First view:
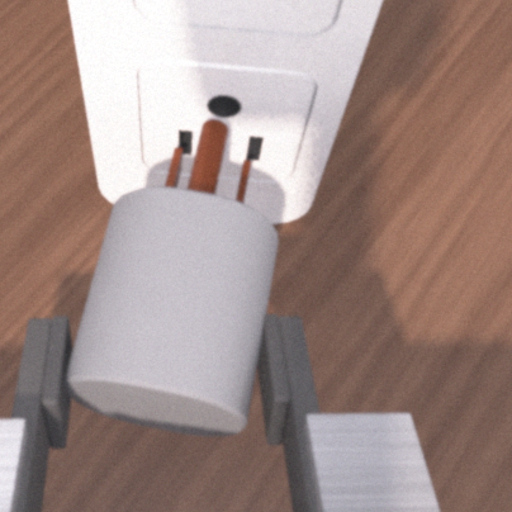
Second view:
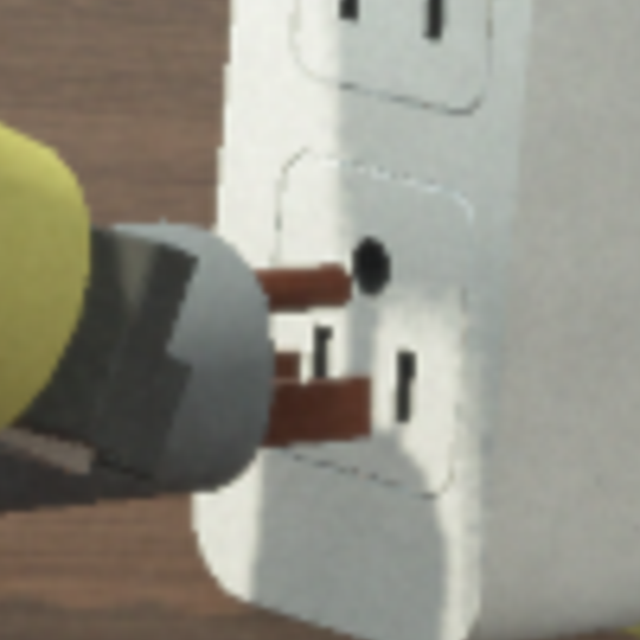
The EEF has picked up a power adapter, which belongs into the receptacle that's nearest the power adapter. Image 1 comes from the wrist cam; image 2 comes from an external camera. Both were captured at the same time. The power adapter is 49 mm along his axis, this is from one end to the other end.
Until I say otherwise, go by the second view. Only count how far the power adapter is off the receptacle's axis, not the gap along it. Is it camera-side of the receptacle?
No.
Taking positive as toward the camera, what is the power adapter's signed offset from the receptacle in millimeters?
-2 mm
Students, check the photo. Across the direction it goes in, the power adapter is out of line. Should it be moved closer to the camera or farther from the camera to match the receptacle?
Closer
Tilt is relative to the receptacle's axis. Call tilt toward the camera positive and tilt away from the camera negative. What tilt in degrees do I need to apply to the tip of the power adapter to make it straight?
-7°
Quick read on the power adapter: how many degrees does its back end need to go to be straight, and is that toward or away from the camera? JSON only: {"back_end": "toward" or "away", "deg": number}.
{"back_end": "toward", "deg": 7}
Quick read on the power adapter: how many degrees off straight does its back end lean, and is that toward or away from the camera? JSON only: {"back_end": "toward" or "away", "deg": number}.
{"back_end": "away", "deg": 7}
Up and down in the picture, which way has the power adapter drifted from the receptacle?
Down
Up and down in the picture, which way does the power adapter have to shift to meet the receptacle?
Up
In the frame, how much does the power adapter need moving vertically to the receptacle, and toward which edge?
2 mm, toward the top edge
